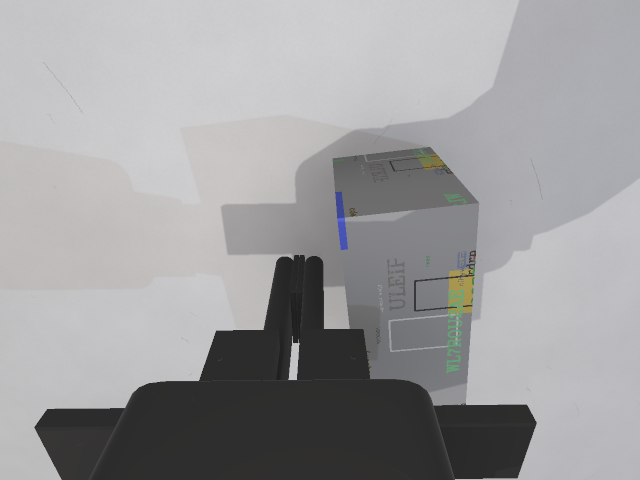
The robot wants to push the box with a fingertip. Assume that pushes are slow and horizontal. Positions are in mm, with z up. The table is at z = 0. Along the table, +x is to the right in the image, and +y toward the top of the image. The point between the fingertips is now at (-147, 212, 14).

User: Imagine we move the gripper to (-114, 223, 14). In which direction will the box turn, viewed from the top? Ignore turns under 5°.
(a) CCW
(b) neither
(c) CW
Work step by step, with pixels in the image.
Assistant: The push goes from (300, 279) to (383, 257).
In the image, it goes mostly right.
The center of mass is at (396, 290). Projected to the push's height, it's at (391, 271).
The push's line passes above the center of mass.
Pushing right, above the center of mass, turns it clockwise.
Answer: c

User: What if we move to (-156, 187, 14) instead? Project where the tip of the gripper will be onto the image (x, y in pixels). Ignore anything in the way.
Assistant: (281, 327)
